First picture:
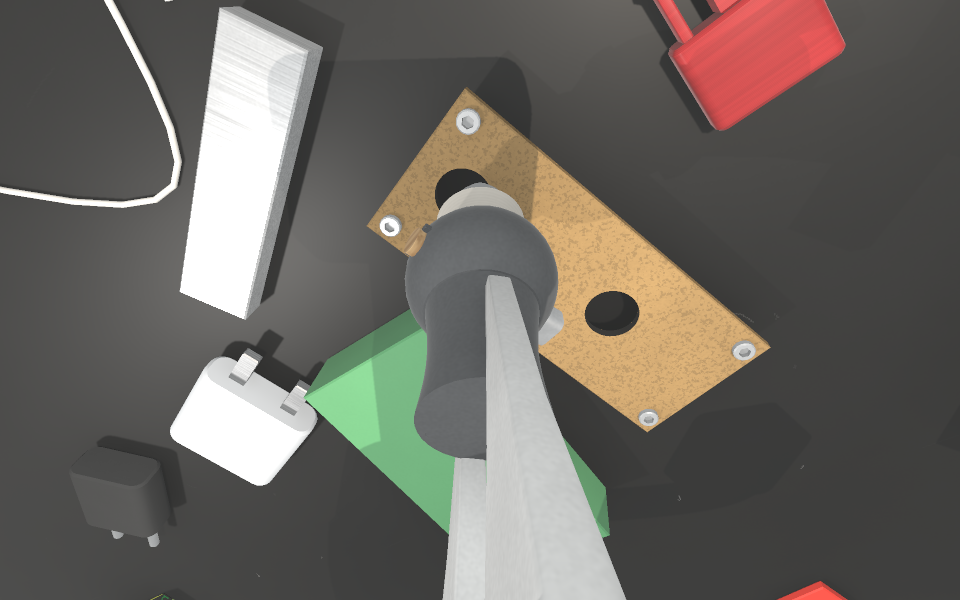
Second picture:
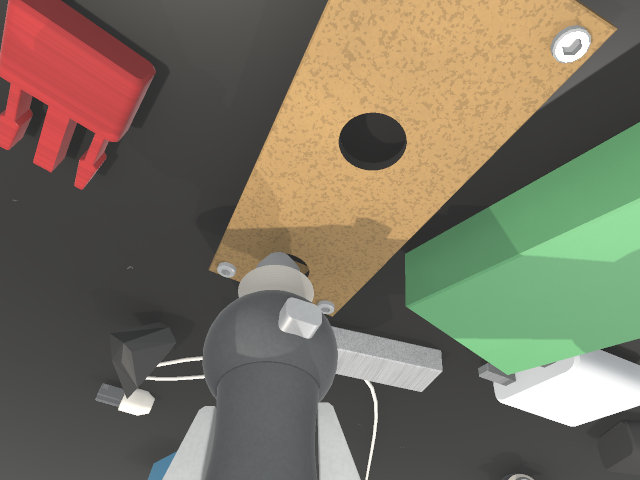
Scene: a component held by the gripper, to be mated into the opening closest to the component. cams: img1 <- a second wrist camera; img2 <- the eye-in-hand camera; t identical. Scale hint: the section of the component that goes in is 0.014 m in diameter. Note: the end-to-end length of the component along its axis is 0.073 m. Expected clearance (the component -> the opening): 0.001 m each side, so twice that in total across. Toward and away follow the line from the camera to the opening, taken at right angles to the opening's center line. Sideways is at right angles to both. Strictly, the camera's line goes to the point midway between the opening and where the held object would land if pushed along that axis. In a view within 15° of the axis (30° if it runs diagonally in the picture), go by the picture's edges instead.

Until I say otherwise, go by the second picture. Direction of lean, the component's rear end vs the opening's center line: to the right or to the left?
right

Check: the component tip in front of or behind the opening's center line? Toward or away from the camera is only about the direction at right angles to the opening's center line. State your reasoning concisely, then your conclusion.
The second picture: tip at (278, 262), opening at (285, 269)
The first picture: tip at (480, 196), opening at (463, 197)
Let g be the gap along the axis, d the offset away from the second picture's camera, and s the offset to the right in the second picture
s ≈ -2.7 mm
In the second picture it looks -1.6 mm out along the axis: 0.79 g + 0.61 d + 0.01 s = -1.6
In the first picture it looks 4.1 mm across the axis (right is positive): -1.0 d = 4.1
Solving: g = 1.2 mm, d = -4.1 mm
Answer: in front

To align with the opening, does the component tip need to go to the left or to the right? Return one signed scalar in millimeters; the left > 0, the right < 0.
-2.7

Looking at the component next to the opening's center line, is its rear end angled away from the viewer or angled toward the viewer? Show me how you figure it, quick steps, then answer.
If it were straight, the component would be seen about 52° from end-on
It's seen about 40° from end-on
Its rear end leans 52 - 40 = 12° toward the viewer, so its tip points away from the viewer
Answer: toward
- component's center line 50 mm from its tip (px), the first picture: (482, 325)
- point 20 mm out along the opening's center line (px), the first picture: (450, 224)
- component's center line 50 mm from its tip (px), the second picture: (267, 405)
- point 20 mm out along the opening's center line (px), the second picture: (273, 321)
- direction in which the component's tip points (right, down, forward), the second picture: [-0.03, -0.60, 0.80]
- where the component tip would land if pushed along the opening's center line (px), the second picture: (279, 259)
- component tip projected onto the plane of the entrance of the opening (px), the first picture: (480, 195)

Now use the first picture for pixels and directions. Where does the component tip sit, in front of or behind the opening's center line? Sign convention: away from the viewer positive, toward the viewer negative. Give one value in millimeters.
-2.5
